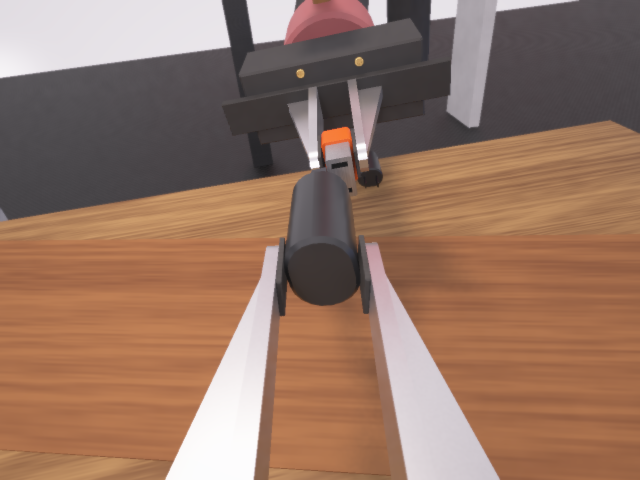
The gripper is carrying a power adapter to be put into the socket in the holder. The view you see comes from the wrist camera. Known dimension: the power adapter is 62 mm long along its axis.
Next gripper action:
Twist the power adapter 3 deg clockwise, as seen from its rear end. Move the power adapter 8.5 mm right. Then slide it straight in.

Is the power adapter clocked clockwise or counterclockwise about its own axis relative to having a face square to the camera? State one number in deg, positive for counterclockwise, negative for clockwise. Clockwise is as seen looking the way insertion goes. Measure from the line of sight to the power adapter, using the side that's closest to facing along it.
13

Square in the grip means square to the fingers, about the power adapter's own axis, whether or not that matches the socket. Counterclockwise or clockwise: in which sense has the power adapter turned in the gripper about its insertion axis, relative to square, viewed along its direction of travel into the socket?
Counterclockwise

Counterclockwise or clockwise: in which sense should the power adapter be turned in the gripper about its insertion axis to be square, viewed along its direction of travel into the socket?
Clockwise

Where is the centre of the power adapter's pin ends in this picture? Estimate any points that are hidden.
[322, 183]

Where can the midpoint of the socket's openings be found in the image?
[341, 178]

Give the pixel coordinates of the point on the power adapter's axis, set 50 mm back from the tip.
[322, 251]

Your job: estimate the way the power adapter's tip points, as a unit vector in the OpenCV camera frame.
[0.01, -0.55, 0.83]

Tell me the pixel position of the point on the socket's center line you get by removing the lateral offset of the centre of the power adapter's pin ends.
[342, 180]

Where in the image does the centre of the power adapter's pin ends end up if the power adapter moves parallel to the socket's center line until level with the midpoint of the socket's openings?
[322, 180]
